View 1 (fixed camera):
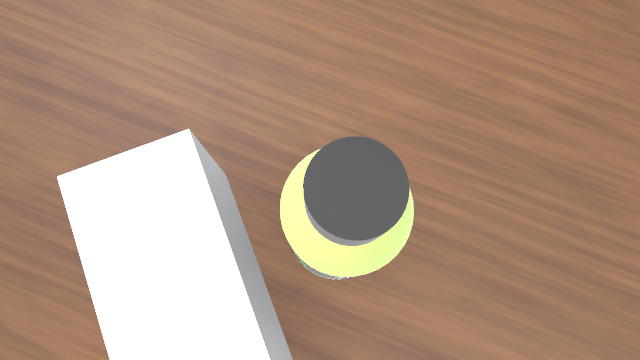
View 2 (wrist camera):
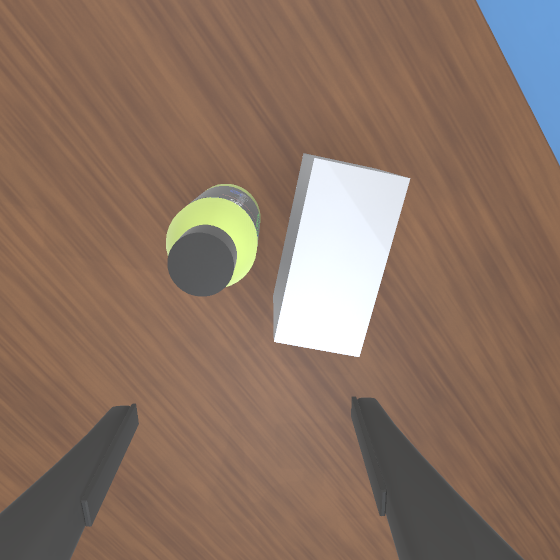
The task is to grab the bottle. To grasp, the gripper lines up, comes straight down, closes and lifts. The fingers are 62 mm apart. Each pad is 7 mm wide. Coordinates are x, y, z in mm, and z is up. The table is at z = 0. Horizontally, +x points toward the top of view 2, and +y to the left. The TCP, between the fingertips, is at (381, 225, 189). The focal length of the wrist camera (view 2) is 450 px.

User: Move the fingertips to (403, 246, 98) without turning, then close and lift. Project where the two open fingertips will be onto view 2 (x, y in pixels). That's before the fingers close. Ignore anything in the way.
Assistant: (141, 260) and (274, 256)

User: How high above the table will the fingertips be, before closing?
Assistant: 98 mm

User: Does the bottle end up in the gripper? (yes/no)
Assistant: yes

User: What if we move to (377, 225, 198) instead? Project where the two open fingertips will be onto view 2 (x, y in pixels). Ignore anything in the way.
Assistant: (130, 445) and (355, 437)

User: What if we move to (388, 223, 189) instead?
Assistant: (143, 394) and (359, 387)
